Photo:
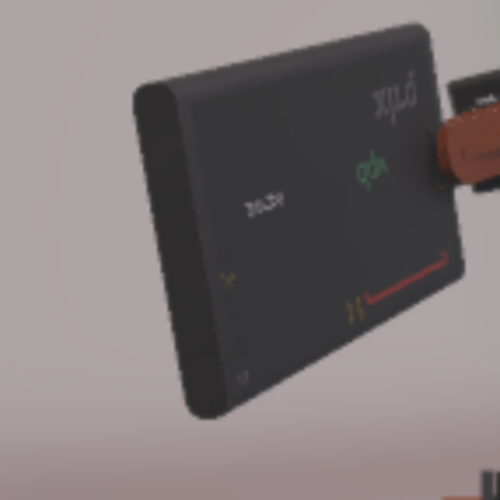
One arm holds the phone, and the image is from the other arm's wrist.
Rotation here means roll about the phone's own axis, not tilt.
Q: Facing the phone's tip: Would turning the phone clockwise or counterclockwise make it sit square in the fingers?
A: Counterclockwise
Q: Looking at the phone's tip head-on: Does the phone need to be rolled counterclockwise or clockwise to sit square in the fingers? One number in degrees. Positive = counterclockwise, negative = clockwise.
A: 7
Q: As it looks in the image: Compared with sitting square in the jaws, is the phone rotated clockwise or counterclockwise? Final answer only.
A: Clockwise
